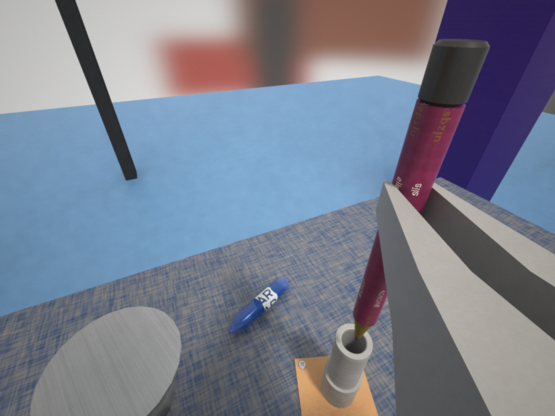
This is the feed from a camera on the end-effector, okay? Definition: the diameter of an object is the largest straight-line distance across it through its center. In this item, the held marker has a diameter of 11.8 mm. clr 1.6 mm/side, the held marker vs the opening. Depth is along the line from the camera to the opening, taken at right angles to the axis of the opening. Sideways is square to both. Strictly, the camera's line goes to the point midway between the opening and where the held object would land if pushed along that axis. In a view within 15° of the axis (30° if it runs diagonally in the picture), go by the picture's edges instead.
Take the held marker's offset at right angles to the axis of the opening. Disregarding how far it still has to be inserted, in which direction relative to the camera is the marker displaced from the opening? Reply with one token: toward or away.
toward
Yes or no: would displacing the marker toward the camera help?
No
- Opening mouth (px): (354, 340)
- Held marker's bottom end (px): (355, 340)
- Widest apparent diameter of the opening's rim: 28 px
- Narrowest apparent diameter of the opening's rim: 22 px
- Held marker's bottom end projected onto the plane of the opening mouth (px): (351, 353)
